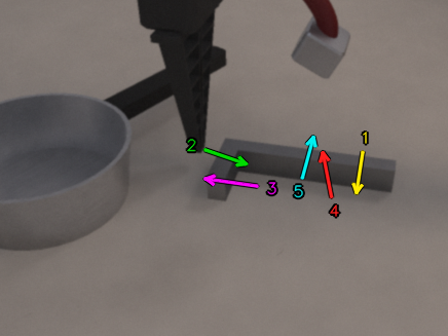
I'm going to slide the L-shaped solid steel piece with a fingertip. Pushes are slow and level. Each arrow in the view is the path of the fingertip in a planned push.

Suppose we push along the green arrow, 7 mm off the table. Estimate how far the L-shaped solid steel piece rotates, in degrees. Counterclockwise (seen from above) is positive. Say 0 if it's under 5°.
0
